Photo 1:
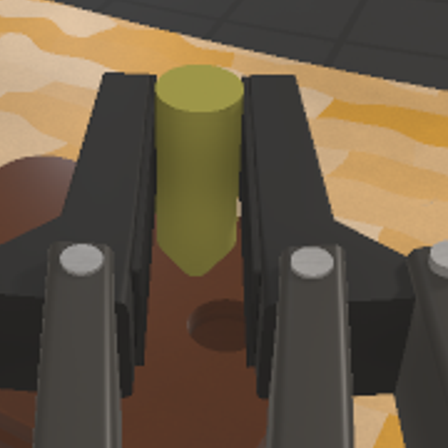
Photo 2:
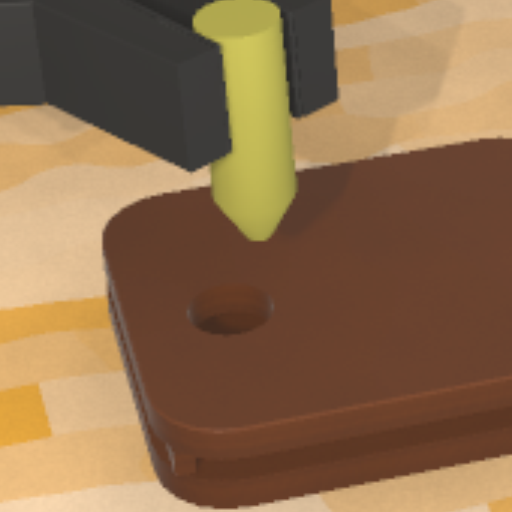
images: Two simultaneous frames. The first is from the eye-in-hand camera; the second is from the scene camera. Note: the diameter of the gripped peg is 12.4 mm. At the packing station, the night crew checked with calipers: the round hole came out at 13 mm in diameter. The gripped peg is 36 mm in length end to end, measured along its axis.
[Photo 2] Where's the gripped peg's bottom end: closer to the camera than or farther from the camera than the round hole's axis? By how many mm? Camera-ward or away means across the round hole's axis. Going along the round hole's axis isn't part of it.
Farther, 2 mm
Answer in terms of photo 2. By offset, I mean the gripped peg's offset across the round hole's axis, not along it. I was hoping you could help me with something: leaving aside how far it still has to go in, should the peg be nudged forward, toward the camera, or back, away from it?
forward
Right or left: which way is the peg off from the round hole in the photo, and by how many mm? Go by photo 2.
Right, 5 mm
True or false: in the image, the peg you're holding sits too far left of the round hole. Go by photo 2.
False
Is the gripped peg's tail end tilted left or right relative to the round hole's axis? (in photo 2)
Left
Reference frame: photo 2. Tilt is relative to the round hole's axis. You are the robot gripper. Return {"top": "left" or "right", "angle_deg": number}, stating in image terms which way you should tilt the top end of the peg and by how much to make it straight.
{"top": "right", "angle_deg": 2}
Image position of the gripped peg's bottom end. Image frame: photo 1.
[195, 268]
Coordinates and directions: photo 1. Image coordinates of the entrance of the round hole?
[226, 324]
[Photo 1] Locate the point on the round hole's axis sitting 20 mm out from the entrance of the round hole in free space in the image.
[229, 238]
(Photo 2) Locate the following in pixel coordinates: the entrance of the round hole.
[230, 309]
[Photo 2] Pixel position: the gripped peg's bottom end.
[259, 234]
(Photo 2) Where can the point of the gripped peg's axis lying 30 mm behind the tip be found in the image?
[240, 56]
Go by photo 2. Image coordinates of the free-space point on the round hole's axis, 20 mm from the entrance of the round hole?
[221, 197]
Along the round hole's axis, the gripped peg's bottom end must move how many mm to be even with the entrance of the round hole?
12 mm
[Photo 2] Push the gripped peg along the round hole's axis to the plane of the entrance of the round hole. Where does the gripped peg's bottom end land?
[263, 299]
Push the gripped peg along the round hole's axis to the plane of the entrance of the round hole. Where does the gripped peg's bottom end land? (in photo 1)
[195, 318]
